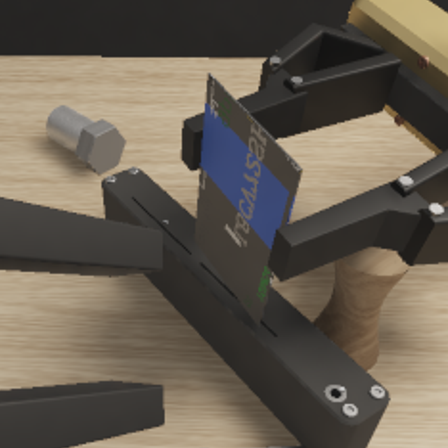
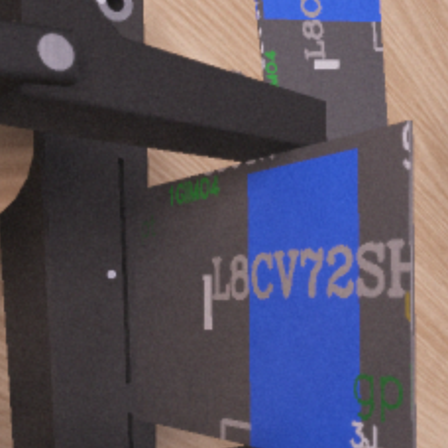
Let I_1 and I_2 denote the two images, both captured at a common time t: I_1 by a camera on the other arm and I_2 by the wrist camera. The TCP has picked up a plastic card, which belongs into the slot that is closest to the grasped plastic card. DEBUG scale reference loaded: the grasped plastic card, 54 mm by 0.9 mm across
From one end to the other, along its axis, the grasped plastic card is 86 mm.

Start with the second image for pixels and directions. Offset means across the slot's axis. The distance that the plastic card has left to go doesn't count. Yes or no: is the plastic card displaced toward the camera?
No

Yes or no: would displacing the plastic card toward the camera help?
Yes

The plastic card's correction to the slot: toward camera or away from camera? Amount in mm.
Toward camera, 3.0 mm.

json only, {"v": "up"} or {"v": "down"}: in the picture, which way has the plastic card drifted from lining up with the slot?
{"v": "down"}

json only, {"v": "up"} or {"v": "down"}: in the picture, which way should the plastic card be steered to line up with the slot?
{"v": "up"}

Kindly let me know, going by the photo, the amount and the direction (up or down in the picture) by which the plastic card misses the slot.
Down, 6.6 mm

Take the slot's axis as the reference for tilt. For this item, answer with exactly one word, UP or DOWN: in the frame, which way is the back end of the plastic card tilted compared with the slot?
UP

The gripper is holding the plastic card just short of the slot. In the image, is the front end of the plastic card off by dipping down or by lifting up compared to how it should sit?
down

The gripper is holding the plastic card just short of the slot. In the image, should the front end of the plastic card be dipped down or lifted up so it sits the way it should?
up

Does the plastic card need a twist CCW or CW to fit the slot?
It needs a 5° twist CCW.

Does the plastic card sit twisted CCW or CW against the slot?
It sits twisted 5° CW.

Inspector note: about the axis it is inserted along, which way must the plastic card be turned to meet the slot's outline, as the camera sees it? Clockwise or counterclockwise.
counterclockwise
